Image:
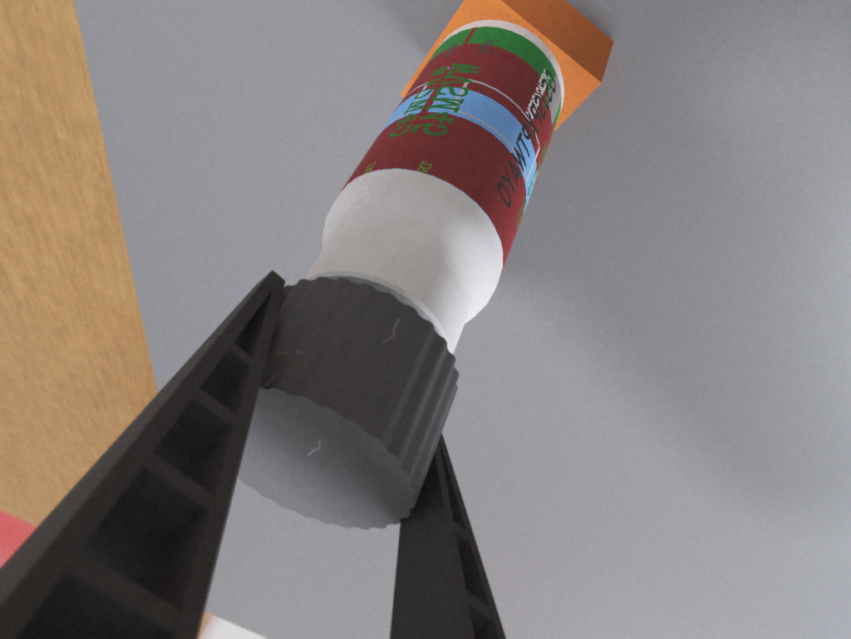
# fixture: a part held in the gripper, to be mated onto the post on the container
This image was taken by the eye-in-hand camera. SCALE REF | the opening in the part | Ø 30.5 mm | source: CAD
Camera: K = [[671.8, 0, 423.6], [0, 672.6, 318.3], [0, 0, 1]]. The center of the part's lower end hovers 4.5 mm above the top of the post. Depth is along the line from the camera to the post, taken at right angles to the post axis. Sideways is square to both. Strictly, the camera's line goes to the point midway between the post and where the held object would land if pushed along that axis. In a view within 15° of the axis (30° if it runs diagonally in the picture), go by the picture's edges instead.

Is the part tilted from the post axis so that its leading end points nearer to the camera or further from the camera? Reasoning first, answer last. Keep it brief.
If it were straight, the part would be seen about 56° from end-on
It's seen about 54° from end-on
Its back end leans 56 - 54 = 2° nearer to the camera, so its leading end points further from the camera
So: Further
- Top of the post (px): (369, 336)
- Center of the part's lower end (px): (360, 355)
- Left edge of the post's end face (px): (296, 299)
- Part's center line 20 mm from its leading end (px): (312, 448)
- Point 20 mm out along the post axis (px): (323, 427)
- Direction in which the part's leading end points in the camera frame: [0.31, -0.68, 0.66]
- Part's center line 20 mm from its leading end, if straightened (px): (312, 451)
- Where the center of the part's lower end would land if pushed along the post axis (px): (369, 336)
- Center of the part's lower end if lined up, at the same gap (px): (359, 354)
